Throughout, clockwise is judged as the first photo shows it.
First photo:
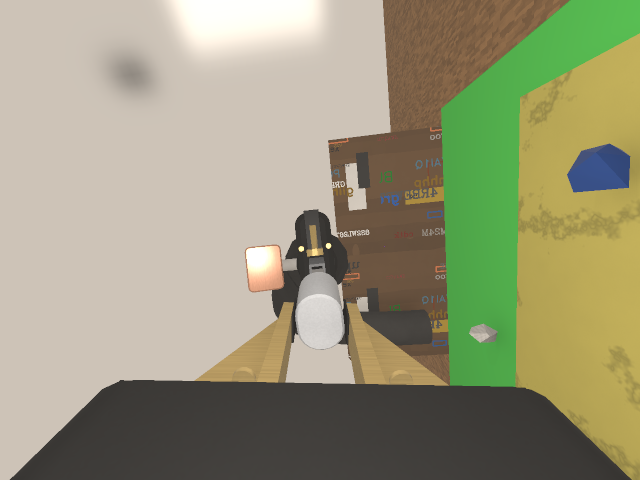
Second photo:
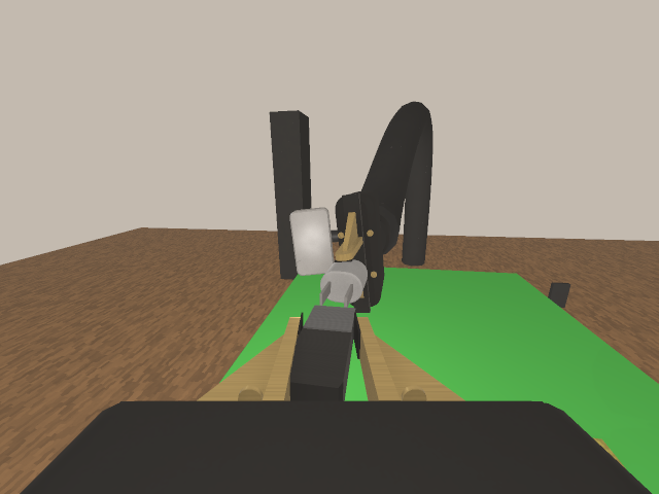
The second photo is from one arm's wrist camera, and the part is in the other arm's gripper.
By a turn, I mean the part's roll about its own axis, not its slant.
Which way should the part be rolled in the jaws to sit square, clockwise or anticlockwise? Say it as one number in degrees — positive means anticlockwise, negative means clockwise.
-8
